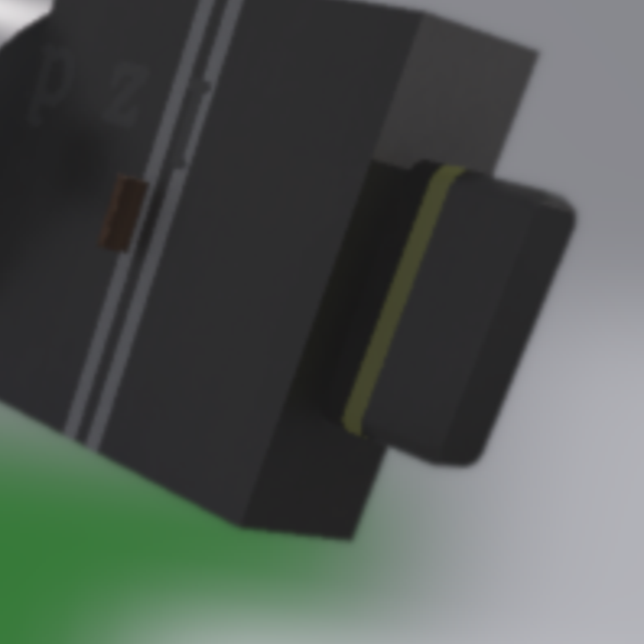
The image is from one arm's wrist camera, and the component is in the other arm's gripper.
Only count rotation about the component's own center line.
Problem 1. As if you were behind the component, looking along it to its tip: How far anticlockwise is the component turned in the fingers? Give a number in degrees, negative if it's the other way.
-5

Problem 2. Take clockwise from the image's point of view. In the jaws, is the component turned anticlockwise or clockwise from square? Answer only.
anticlockwise

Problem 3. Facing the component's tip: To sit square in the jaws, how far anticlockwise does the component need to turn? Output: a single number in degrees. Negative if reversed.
-5
